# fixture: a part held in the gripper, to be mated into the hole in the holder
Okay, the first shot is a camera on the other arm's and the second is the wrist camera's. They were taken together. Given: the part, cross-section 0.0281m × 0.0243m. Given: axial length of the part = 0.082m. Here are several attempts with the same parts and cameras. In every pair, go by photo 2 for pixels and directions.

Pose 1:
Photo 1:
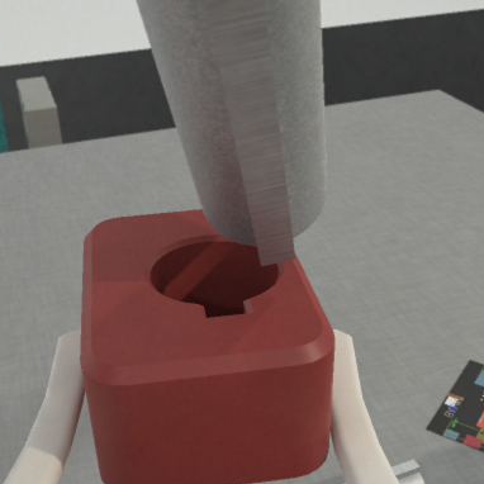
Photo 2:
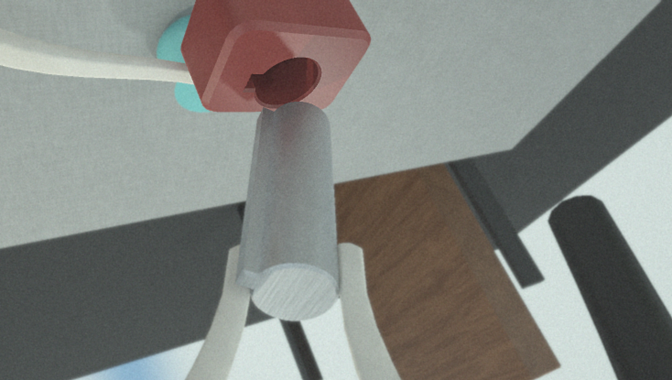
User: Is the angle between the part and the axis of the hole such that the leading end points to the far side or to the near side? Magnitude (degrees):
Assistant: 29° to the far side
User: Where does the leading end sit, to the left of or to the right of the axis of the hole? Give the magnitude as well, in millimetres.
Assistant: 4 mm left
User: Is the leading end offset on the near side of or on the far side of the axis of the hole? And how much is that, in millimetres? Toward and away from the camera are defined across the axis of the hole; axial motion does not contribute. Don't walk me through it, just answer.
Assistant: 11 mm to the far side
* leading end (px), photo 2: [298, 128]
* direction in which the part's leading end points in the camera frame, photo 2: [-0.01, -0.67, 0.74]
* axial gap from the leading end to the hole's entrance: 12 mm

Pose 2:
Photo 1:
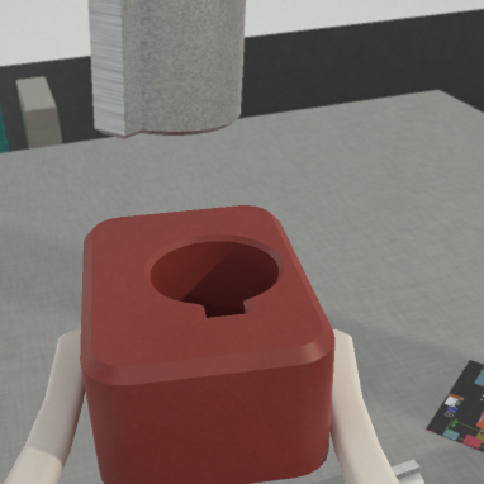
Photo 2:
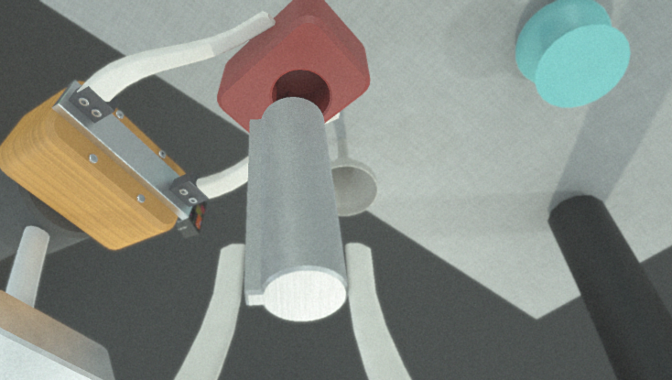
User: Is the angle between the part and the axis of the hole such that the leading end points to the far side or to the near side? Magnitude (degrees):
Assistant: 2° to the near side
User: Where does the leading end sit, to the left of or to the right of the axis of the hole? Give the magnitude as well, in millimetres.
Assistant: 3 mm left
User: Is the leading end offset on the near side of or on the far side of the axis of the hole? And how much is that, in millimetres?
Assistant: 6 mm to the near side
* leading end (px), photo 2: [292, 123]
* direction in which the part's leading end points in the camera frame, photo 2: [-0.07, -0.70, 0.71]
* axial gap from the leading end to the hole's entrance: 30 mm

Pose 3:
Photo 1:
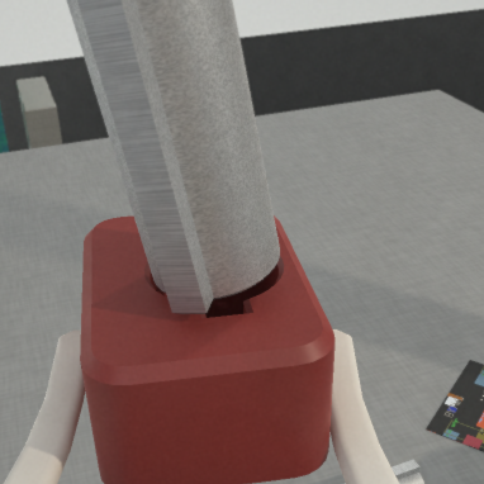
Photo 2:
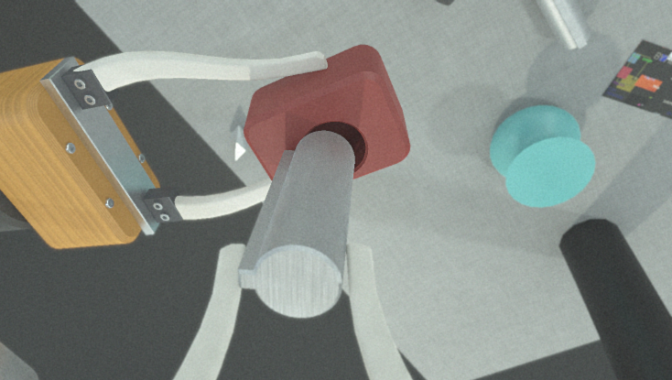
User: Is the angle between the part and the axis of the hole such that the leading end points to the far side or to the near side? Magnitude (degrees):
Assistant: 9° to the far side
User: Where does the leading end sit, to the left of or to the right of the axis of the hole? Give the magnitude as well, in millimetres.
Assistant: 4 mm left
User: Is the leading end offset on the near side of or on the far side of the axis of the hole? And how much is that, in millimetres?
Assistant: 2 mm to the far side
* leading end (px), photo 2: [324, 158]
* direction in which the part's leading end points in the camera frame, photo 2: [0.11, -0.50, 0.86]
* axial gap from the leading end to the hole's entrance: 3 mm

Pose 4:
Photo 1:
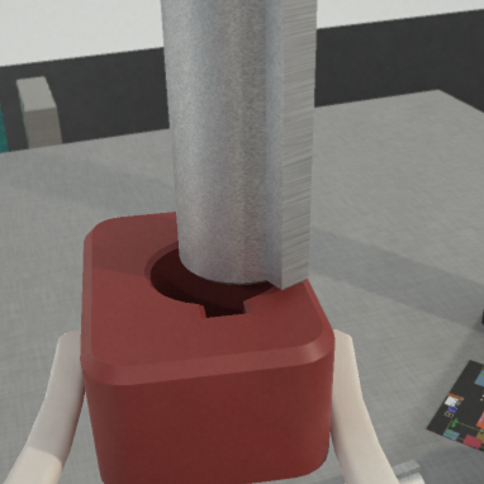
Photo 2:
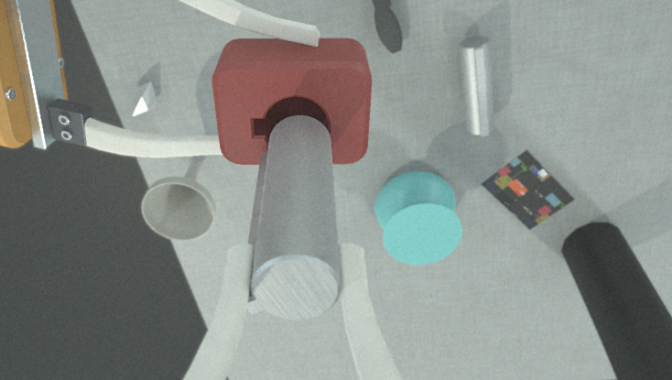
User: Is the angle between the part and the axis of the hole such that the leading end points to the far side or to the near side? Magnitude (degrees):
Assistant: 0°
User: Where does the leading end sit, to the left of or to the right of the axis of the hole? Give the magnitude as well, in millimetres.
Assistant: 2 mm right
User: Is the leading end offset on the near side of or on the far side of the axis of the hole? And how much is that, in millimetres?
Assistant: 6 mm to the far side
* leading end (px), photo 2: [300, 142]
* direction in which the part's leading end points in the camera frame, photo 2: [-0.01, -0.60, 0.80]
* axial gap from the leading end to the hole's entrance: 1 mm

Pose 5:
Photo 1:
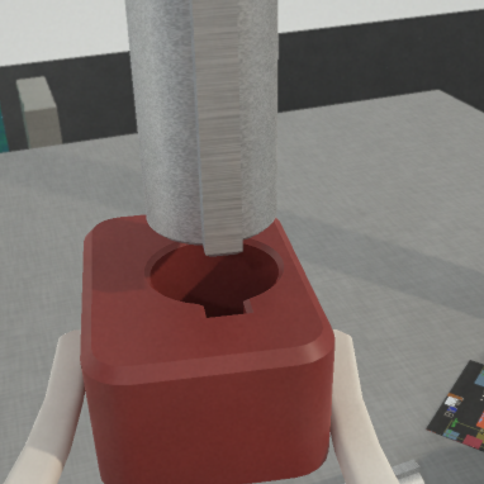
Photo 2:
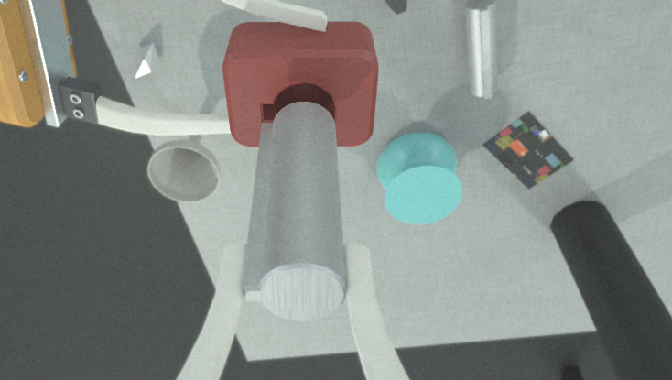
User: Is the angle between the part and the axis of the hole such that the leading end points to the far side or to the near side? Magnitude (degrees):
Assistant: 0°
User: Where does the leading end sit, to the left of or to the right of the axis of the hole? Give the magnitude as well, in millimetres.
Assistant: 0 mm
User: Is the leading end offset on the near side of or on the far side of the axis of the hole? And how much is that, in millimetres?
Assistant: 0 mm
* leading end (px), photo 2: [304, 128]
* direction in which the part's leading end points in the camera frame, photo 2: [-0.01, -0.67, 0.74]
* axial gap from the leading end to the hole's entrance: 11 mm

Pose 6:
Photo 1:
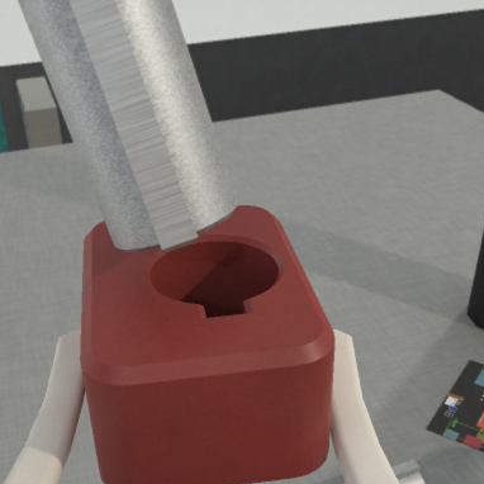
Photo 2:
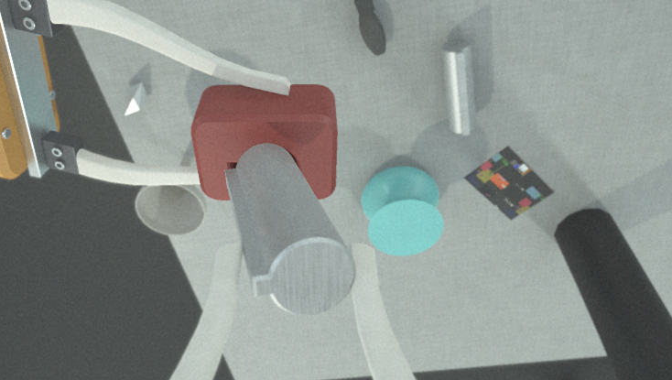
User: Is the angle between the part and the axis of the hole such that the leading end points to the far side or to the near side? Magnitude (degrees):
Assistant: 16° to the far side
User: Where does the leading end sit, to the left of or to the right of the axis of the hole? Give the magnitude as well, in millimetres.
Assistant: 2 mm left
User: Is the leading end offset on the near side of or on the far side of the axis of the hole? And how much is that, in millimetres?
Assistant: 6 mm to the near side
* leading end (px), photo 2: [265, 171]
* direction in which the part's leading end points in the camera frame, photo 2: [-0.23, -0.42, 0.88]
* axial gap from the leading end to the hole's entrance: 10 mm
